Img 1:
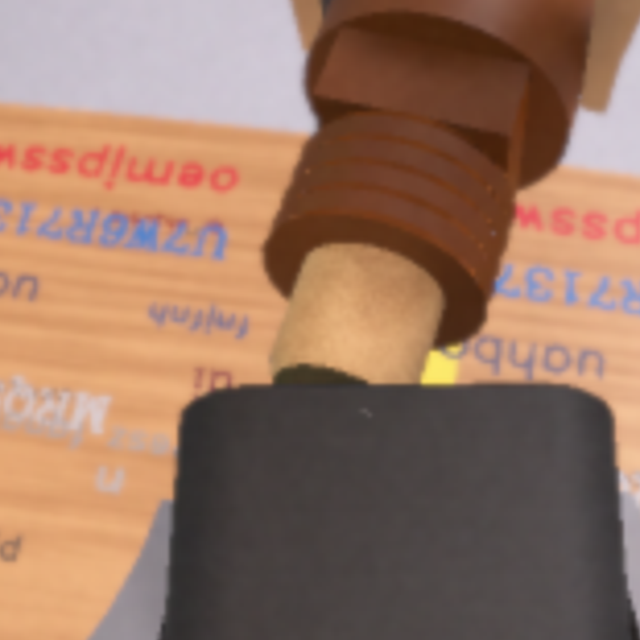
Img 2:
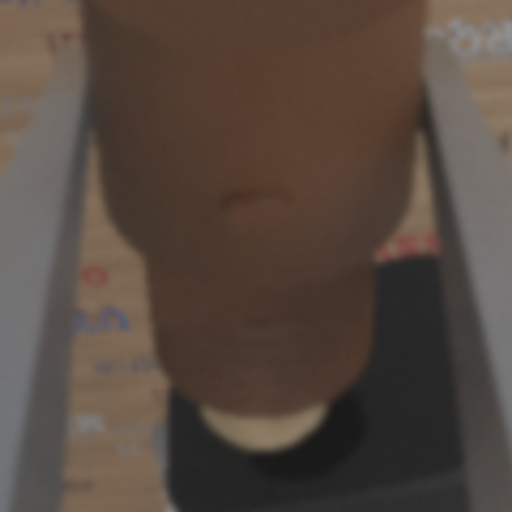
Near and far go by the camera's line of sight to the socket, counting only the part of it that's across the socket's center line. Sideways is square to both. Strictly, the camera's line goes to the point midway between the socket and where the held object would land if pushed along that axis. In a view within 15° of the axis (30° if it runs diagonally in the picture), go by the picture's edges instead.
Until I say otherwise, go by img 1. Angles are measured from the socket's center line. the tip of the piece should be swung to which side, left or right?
right
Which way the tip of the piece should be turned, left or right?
It should be turned to the right.
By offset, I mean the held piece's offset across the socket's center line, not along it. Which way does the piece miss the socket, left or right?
left
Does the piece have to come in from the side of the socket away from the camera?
Yes
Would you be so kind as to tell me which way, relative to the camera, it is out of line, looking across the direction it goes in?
Away from the camera
